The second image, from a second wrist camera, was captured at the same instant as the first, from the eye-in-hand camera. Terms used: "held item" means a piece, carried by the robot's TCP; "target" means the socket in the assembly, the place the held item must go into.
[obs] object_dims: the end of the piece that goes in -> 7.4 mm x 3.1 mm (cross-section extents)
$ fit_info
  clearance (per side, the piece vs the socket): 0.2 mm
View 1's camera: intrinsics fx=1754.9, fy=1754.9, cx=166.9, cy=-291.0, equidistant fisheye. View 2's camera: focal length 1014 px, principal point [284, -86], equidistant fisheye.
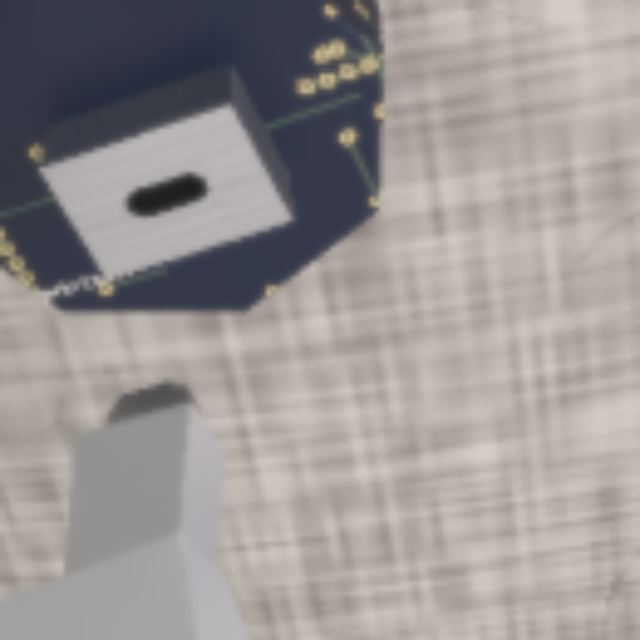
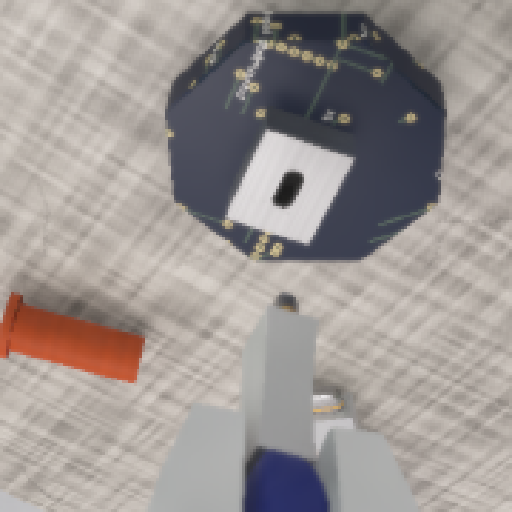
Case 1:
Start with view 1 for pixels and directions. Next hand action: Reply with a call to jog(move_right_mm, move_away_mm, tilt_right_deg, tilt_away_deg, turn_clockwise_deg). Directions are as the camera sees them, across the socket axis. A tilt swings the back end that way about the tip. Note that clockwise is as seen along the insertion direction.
jog(0.0, 0.0, 0, 0, 0)

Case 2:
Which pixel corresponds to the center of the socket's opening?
[166, 195]

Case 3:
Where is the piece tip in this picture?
[153, 397]

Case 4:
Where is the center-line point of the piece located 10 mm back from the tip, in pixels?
[146, 491]

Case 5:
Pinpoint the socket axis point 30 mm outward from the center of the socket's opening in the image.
[150, 438]

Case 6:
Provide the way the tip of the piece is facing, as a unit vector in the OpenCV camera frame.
[0.04, -0.38, 0.93]

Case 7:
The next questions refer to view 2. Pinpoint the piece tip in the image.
[280, 306]

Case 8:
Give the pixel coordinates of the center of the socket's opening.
[288, 189]

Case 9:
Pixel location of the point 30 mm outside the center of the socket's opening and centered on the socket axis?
[279, 330]

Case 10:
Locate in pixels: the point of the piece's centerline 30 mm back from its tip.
[270, 490]

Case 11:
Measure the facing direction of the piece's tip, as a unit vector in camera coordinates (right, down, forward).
[0.04, -0.38, 0.92]

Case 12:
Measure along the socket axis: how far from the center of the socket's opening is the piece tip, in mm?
26 mm

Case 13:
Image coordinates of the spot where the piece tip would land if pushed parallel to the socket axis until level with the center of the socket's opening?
[288, 189]

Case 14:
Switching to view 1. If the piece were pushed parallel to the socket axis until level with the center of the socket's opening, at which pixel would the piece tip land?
[166, 195]

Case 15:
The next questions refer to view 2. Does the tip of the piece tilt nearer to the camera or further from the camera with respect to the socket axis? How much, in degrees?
nearer, 0.1 degrees
